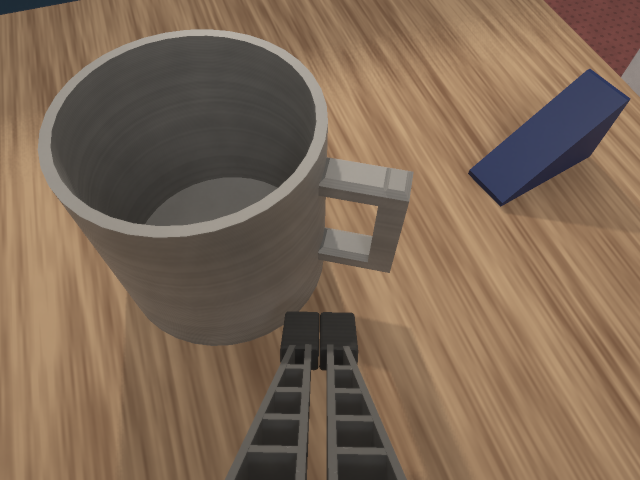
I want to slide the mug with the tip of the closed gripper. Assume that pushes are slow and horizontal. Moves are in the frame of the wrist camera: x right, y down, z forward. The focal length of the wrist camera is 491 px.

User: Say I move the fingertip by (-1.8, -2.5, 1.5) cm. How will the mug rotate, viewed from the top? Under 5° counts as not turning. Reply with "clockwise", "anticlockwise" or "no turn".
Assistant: no turn

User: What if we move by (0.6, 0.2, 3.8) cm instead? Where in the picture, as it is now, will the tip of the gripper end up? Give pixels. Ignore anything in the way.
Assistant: (334, 312)
